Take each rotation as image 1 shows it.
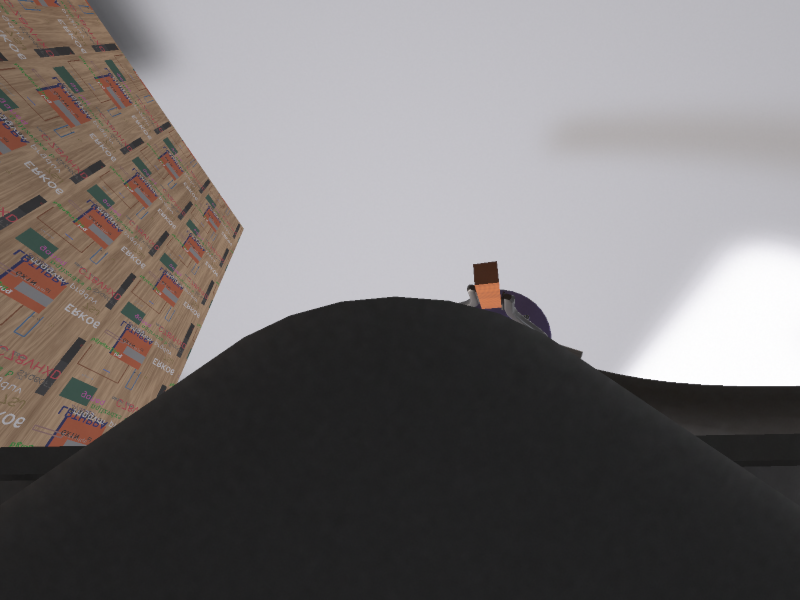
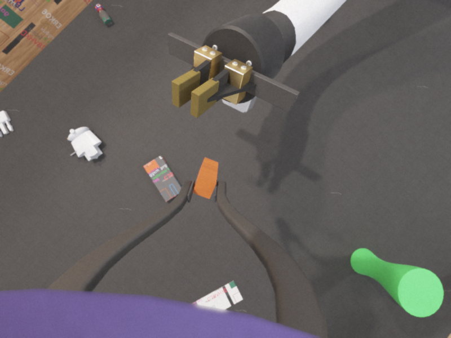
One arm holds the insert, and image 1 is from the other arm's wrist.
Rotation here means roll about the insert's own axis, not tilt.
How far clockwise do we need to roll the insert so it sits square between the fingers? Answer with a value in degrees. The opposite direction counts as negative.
23
